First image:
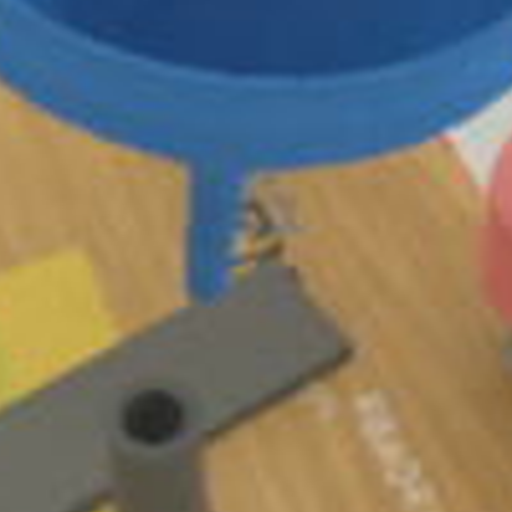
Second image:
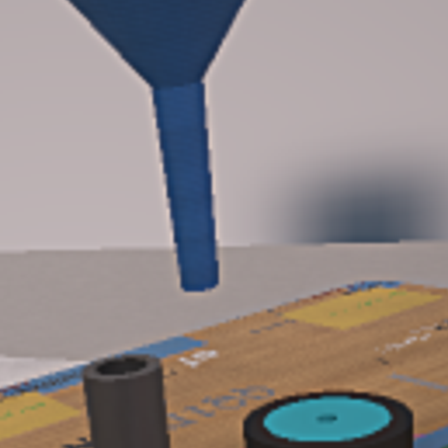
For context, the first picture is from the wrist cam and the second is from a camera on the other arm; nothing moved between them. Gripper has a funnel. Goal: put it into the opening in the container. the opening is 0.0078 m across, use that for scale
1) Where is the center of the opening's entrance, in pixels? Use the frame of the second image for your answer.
(121, 366)
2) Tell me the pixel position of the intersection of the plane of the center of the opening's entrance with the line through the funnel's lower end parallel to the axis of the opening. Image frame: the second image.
(207, 365)
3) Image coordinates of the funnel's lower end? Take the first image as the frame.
(204, 284)
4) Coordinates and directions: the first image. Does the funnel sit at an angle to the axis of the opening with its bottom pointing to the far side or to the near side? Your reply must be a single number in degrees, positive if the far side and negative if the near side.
4
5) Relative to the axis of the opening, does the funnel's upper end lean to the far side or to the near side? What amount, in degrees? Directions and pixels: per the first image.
4 deg to the near side
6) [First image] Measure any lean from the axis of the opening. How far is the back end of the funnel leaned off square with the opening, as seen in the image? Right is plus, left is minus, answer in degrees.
5°
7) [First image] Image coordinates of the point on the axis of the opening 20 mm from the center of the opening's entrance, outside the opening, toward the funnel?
(142, 317)
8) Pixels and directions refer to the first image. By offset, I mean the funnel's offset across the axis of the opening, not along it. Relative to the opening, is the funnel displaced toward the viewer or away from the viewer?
Away from the viewer
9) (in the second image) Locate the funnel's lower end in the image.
(200, 285)
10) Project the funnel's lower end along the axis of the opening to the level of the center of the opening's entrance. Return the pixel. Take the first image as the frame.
(207, 339)
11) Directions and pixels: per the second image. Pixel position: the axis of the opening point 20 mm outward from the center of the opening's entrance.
(104, 224)
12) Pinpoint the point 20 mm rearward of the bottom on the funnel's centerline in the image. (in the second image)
(182, 128)
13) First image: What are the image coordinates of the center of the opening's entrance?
(152, 417)
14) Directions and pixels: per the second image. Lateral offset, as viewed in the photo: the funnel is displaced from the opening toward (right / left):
Right
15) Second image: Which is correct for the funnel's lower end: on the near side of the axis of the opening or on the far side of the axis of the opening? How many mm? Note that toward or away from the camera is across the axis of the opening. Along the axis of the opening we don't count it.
4.3 mm to the near side
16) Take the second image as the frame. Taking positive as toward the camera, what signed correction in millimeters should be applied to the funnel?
-4.3 mm
